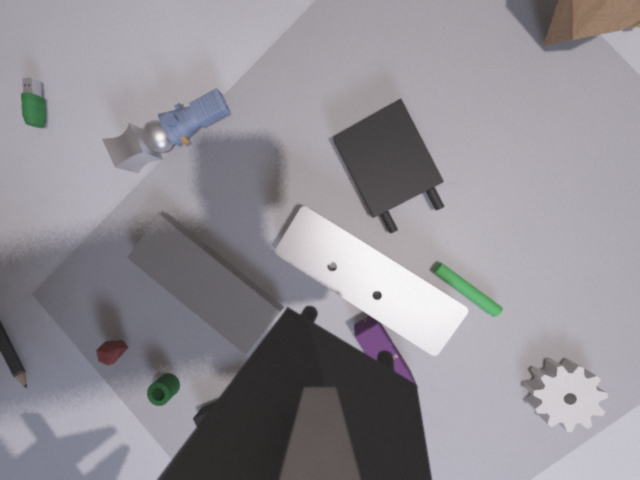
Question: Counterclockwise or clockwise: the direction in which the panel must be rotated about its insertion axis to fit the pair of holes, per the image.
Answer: clockwise

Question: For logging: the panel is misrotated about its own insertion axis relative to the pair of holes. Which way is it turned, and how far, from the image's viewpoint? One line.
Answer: counterclockwise 3.1 degrees

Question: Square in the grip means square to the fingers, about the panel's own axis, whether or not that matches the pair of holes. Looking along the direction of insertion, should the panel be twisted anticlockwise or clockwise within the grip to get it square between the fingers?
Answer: anticlockwise

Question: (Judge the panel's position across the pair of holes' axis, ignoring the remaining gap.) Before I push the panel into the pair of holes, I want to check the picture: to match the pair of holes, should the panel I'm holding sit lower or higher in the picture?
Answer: higher

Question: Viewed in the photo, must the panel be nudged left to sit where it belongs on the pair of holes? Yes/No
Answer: No

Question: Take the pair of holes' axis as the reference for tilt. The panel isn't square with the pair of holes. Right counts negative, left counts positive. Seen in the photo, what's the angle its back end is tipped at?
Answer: 7.1°

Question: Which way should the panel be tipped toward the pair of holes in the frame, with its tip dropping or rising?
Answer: dropping

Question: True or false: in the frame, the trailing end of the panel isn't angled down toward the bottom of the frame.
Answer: False
